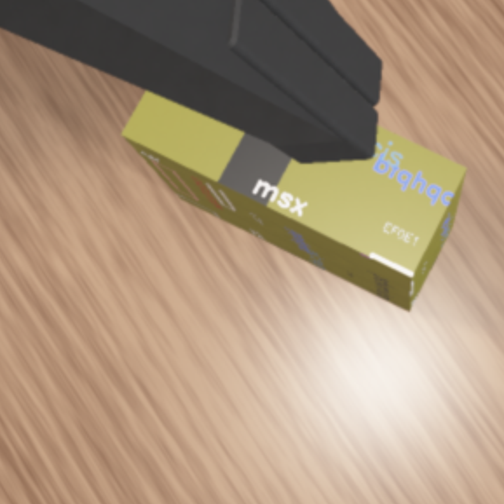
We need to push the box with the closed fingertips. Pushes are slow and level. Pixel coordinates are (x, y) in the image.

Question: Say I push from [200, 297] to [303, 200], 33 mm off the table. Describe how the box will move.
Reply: It slides along with almost no turn.
